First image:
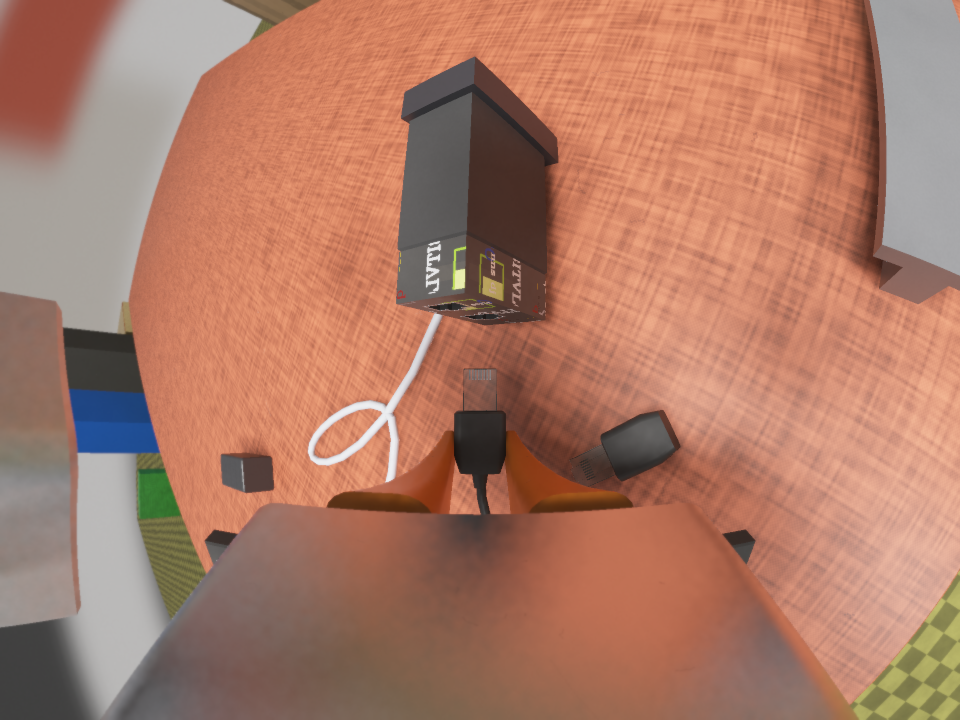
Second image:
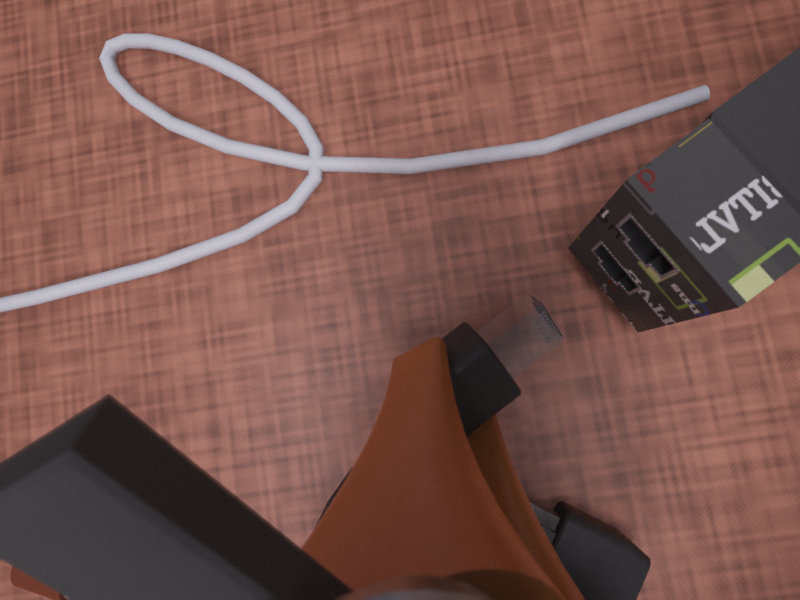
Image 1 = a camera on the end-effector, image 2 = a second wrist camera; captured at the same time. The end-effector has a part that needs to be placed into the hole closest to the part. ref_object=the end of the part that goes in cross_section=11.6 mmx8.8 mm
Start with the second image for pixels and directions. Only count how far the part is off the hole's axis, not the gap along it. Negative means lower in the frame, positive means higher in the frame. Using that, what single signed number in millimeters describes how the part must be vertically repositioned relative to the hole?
-0.7 mm
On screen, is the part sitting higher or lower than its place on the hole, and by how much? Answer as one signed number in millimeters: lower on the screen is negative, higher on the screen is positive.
+0.7 mm
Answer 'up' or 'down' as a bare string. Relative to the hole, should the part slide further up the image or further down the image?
down
